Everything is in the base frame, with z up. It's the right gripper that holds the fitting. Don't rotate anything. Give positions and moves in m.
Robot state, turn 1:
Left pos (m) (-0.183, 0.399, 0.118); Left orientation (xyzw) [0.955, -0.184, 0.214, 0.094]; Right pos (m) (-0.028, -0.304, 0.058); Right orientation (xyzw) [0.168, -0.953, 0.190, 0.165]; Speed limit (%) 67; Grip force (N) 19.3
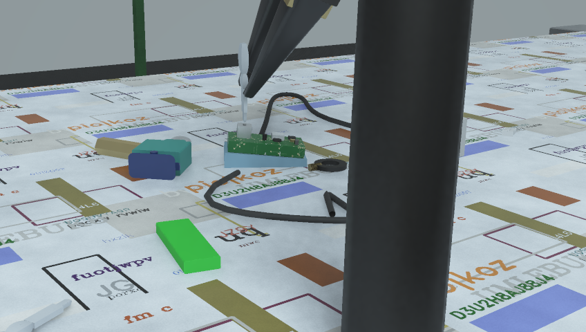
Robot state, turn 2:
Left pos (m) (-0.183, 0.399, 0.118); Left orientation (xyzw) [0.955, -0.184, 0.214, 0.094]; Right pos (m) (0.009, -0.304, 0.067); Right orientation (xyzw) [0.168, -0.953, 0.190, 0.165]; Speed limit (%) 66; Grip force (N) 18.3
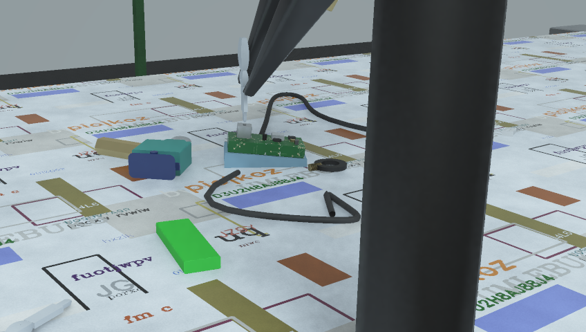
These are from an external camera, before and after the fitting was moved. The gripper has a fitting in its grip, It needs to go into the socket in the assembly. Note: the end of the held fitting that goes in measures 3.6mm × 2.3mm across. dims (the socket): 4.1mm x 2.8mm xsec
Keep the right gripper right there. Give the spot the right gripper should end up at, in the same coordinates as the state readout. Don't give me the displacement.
(0.009, -0.304, 0.067)
